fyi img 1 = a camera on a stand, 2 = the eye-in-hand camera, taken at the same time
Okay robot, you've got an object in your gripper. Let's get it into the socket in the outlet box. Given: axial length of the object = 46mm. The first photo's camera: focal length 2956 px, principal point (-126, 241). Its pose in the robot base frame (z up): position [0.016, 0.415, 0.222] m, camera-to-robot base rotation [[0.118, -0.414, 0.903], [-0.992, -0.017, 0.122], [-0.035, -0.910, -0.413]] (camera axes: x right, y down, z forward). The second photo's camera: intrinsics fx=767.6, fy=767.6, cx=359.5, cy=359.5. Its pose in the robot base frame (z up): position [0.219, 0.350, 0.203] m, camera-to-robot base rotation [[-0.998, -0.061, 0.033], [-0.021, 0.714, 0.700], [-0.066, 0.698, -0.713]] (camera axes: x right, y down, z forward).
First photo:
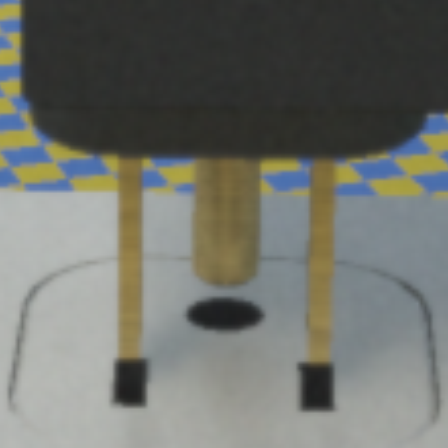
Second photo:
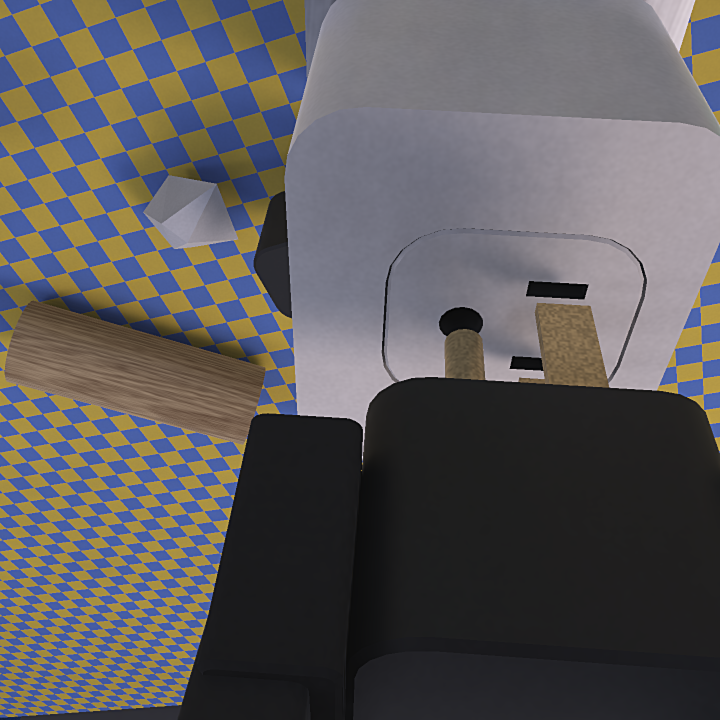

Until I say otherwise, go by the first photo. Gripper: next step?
It's lined up and straight, so guide it straight in.
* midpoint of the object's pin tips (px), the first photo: (224, 312)
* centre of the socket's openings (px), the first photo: (223, 350)
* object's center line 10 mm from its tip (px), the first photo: (226, 180)
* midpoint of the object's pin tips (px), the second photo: (510, 343)
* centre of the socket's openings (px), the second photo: (506, 326)
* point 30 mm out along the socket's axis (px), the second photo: (528, 525)
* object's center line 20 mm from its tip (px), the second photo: (524, 471)
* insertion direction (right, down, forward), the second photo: [0.07, -0.70, 0.71]
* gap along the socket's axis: 3 mm
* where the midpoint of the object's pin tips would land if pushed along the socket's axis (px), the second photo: (508, 326)
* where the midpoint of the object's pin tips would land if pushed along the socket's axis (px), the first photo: (224, 352)
